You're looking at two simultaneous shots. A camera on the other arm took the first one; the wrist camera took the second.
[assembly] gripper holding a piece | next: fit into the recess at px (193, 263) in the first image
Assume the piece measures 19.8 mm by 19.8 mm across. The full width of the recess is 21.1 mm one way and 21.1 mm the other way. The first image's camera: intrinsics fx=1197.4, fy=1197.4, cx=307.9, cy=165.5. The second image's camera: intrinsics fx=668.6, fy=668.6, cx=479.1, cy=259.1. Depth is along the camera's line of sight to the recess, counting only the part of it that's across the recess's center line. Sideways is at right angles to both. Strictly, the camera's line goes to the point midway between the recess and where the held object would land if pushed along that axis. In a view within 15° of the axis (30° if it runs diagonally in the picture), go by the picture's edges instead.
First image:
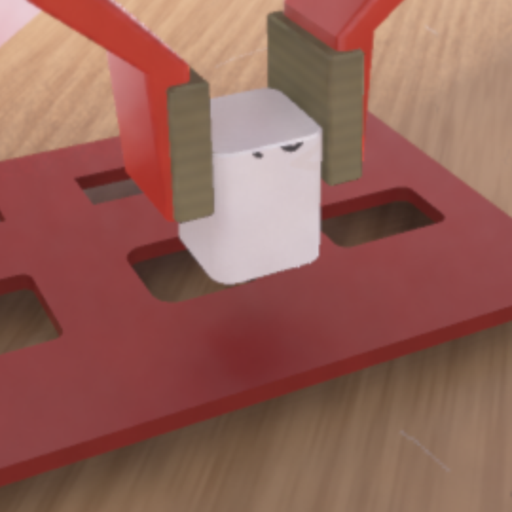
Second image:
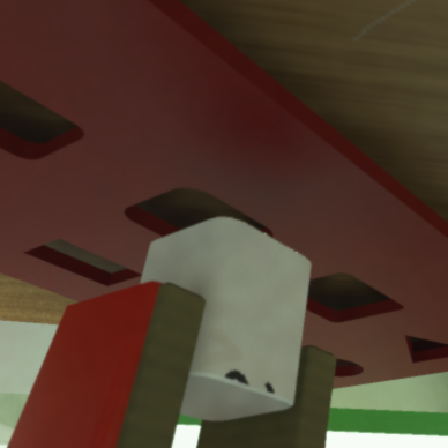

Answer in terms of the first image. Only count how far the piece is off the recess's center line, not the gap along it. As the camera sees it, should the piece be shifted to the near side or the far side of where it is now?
the far side

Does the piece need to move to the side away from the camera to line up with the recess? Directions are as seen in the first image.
Yes

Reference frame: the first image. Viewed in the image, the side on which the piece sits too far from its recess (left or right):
Right

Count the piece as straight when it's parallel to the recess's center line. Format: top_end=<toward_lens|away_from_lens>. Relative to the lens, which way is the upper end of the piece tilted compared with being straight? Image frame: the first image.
top_end=toward_lens
